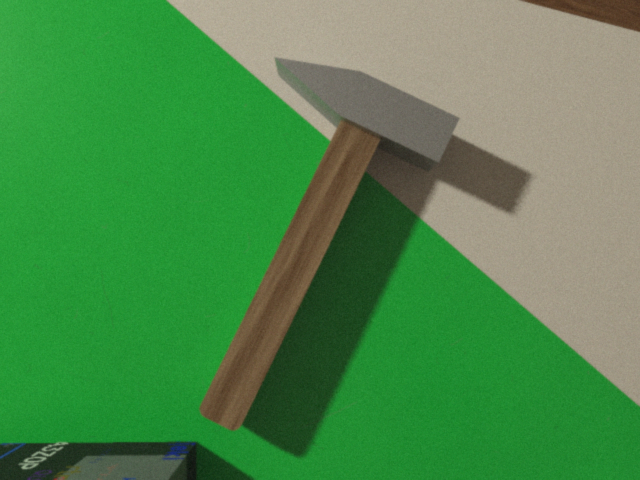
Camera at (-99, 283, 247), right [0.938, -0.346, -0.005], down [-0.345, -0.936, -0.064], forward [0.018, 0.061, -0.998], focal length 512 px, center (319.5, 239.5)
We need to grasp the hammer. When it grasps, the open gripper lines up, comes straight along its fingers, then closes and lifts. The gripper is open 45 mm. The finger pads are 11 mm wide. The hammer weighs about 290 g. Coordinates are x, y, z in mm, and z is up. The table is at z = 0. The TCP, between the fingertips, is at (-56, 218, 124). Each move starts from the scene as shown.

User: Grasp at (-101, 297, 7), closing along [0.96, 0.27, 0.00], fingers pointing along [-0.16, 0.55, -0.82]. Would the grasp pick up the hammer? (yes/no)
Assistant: no

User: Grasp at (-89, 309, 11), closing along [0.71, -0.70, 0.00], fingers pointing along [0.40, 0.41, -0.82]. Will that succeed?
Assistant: Yes.

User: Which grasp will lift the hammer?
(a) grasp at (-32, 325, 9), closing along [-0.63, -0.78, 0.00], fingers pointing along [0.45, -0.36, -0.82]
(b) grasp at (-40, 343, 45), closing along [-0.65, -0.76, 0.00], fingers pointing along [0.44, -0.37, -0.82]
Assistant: (a)

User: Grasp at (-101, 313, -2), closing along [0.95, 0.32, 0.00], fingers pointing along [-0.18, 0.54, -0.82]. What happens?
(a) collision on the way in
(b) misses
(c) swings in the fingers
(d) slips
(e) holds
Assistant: a

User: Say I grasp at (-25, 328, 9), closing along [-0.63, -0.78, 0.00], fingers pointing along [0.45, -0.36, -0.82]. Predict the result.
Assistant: It's held firmly, and lifts cleanly.

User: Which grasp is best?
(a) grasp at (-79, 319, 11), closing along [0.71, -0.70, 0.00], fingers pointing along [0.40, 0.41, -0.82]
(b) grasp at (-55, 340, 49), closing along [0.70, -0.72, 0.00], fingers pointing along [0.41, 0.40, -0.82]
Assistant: (a)
